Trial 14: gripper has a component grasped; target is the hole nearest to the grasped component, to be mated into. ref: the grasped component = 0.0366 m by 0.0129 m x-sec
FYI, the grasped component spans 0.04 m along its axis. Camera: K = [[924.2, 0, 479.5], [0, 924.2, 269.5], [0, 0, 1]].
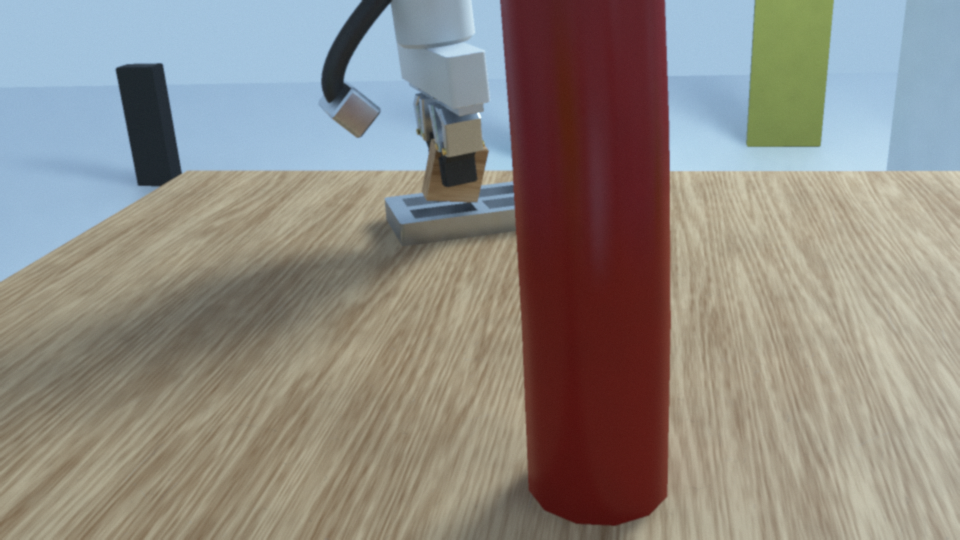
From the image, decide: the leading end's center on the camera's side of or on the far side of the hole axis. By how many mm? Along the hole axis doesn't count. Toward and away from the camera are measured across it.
far side, 0.8 mm
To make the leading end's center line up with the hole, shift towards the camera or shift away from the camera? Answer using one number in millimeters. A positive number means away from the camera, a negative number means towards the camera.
-0.8
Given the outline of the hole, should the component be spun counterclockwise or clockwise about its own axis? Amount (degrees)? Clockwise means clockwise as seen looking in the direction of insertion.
clockwise, 3.5 degrees
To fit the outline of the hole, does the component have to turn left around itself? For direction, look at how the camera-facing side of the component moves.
yes
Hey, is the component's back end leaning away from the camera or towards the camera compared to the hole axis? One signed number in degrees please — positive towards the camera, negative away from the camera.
8.8
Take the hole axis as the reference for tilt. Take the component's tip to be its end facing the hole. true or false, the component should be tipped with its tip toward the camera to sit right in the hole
true
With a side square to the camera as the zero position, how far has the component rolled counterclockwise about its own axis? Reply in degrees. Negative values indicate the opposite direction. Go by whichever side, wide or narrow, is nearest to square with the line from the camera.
21.6
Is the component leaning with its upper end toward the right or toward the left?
Its upper end is leaning toward the right.
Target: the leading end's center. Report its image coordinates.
[449, 198]
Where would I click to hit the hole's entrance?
[443, 210]
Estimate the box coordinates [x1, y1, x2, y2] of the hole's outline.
[409, 202, 478, 218]
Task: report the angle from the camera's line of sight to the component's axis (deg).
64.8 degrees
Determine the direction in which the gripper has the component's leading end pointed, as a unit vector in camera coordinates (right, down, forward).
[-0.20, 0.85, 0.49]
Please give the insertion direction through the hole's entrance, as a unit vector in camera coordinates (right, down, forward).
[0.05, 0.93, 0.37]
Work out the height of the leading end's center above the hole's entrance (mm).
8.2 mm
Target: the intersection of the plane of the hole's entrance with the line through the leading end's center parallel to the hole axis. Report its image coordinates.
[450, 209]
